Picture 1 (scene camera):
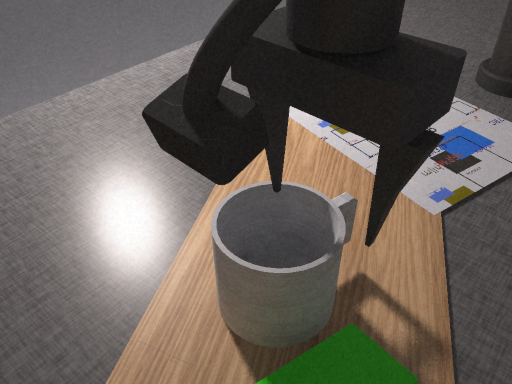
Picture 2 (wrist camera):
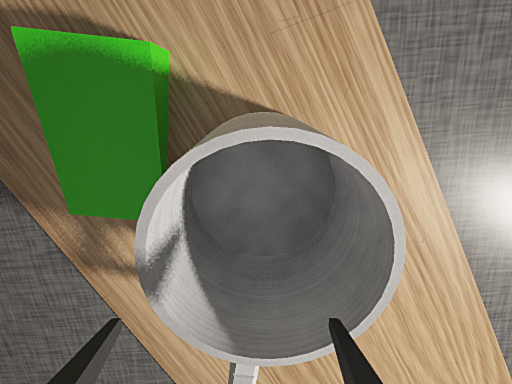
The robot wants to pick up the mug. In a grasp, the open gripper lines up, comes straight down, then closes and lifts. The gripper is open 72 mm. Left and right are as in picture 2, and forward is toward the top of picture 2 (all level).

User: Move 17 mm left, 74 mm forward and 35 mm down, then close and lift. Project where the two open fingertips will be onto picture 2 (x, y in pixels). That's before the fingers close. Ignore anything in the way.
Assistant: [89, 97] and [278, 97]

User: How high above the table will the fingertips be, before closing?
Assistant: 39 mm

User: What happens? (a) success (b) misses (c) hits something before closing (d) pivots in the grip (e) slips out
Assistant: b

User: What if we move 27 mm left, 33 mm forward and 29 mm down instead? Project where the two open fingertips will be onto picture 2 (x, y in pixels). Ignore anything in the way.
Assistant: [75, 203] and [252, 203]

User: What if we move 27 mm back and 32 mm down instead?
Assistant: [159, 318] and [308, 318]

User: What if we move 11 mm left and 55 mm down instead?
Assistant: [145, 245] and [282, 245]

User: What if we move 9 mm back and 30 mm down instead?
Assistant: [153, 289] and [311, 289]

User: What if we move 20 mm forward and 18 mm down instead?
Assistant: [134, 246] and [321, 246]

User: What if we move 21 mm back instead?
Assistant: [130, 368] and [324, 367]

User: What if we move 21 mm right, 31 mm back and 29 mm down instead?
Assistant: [201, 329] and [353, 329]
